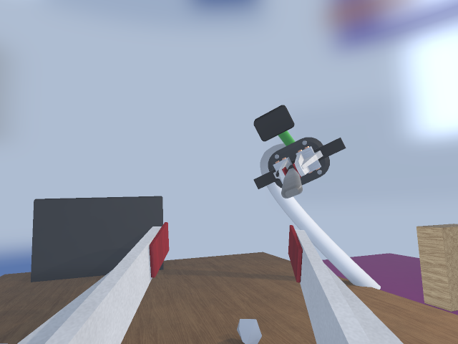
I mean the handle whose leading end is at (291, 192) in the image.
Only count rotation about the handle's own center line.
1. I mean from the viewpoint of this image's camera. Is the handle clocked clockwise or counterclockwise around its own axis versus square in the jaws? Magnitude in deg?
4° clockwise
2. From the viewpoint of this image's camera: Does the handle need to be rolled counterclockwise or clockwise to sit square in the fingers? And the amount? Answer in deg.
4° counterclockwise
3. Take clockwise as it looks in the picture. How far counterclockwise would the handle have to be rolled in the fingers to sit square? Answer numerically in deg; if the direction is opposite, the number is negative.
4
